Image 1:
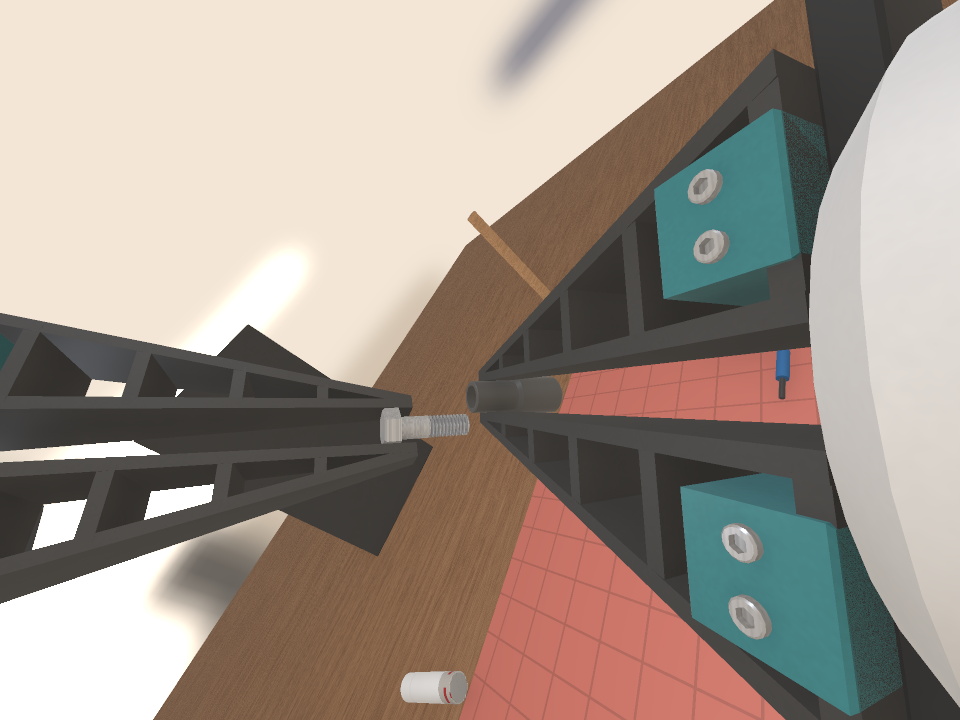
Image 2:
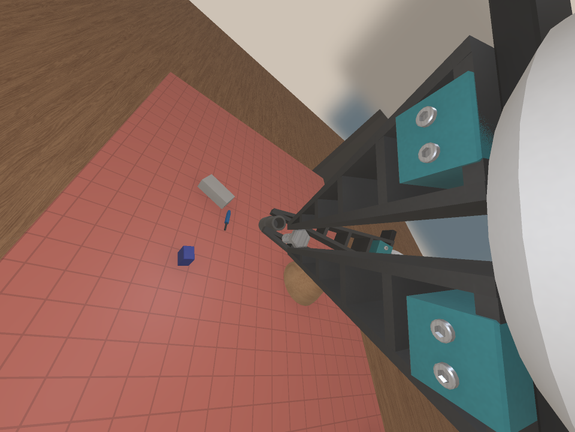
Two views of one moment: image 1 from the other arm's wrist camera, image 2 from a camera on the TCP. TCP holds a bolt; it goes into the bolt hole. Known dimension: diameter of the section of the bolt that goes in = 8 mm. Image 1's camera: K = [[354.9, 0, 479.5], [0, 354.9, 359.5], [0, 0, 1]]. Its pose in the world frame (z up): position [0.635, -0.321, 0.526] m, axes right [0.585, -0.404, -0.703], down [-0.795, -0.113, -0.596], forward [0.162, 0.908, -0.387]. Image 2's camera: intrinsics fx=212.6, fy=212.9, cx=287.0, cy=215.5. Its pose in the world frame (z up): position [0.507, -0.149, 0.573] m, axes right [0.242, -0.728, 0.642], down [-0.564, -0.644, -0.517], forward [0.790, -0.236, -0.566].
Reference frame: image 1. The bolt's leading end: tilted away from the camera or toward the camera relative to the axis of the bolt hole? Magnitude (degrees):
toward, 2°
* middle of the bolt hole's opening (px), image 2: [279, 222]
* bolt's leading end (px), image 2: [286, 238]
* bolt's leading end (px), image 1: [466, 424]
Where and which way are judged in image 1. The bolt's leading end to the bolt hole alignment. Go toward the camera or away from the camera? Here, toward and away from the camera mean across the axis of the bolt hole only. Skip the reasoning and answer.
away
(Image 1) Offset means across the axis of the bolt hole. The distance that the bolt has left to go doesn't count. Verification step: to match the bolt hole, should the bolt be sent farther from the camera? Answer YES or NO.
YES
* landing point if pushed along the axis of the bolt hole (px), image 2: [283, 238]
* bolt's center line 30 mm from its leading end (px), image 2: [301, 238]
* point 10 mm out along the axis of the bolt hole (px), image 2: [283, 222]
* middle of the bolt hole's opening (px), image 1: [471, 396]
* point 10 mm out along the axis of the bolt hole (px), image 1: [447, 397]
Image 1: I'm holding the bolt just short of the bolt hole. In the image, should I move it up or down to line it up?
up
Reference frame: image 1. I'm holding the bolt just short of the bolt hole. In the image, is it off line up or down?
down
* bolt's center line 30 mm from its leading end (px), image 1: [383, 429]
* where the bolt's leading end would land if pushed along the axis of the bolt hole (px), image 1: [481, 423]
